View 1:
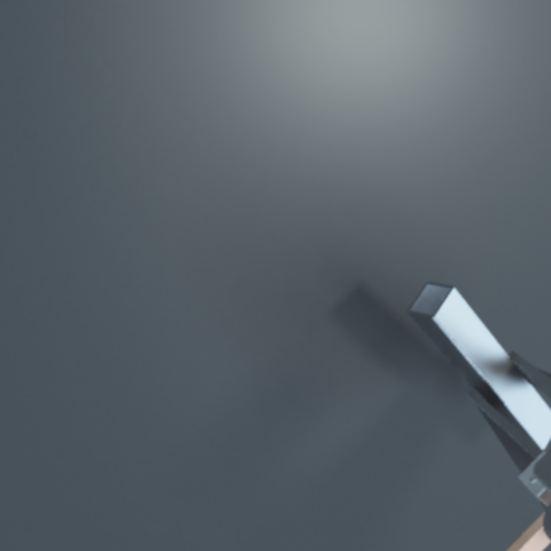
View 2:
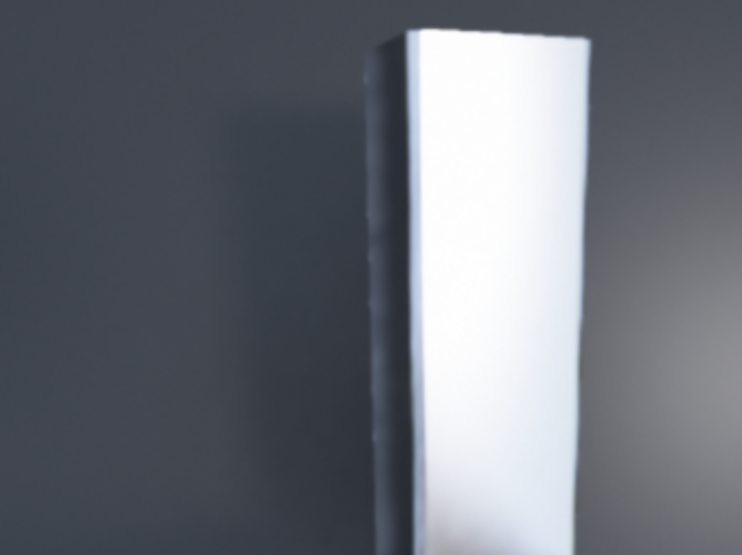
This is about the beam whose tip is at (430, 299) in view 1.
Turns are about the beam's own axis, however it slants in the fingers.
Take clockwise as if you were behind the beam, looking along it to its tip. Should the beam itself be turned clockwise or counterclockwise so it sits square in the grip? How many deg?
Counterclockwise, 19.2 deg
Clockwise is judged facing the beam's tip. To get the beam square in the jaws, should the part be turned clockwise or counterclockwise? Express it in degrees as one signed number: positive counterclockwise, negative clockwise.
-19.2
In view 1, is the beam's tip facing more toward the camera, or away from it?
Toward
